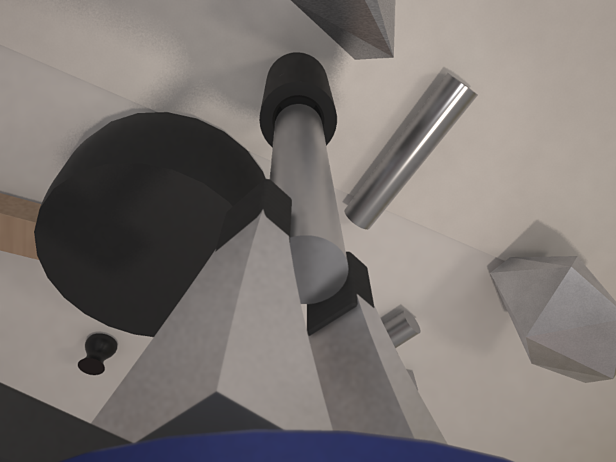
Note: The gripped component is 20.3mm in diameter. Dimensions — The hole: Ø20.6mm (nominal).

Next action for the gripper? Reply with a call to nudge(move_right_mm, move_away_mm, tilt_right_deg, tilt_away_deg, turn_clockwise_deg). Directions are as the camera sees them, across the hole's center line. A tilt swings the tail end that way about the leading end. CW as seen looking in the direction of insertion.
nudge(0.0, 0.0, 0, 1, 0)
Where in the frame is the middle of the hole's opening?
(298, 121)
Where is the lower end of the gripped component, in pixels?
(298, 127)
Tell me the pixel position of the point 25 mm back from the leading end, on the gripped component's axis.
(299, 150)
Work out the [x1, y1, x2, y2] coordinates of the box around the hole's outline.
[275, 98, 321, 143]
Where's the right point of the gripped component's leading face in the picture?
(322, 127)
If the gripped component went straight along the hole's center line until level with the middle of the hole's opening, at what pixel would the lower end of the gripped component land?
(298, 121)
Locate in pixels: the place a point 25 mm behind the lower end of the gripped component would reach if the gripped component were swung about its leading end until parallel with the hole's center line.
(299, 151)
